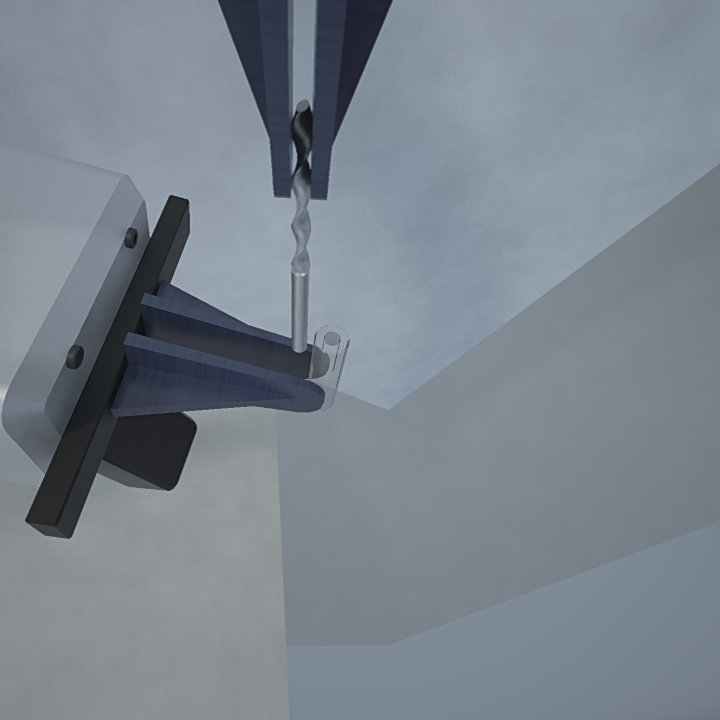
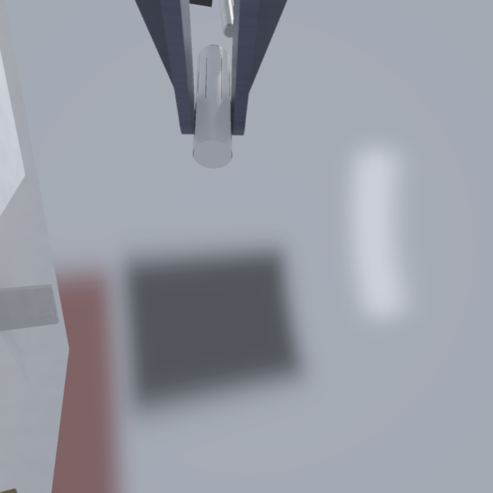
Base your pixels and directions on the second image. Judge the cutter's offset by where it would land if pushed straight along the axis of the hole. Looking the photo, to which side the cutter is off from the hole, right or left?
Right
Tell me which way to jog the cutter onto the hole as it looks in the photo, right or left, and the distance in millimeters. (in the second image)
Left, 4.1 millimeters
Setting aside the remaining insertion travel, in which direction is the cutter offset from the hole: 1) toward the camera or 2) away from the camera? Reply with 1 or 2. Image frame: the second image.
1
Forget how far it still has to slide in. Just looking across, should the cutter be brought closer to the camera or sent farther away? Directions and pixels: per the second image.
farther away
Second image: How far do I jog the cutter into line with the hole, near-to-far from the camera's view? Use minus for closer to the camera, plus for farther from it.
+7.2 mm
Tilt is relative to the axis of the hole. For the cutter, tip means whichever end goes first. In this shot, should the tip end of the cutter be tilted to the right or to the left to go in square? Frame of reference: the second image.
It should be tilted to the left.
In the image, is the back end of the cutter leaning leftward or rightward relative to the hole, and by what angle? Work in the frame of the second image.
Leftward, 4°
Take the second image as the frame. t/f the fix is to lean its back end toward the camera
false
